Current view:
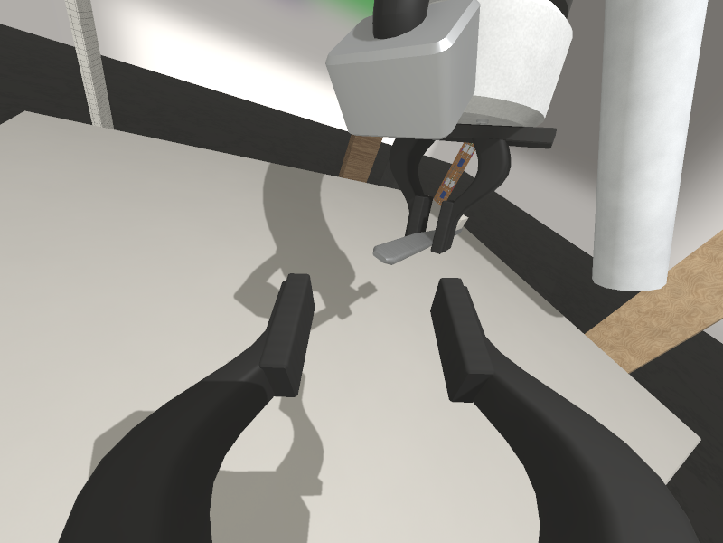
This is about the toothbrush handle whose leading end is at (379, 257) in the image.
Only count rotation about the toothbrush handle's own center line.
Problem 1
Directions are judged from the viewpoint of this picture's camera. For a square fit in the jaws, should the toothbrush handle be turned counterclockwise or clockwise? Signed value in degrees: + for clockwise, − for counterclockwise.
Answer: -19
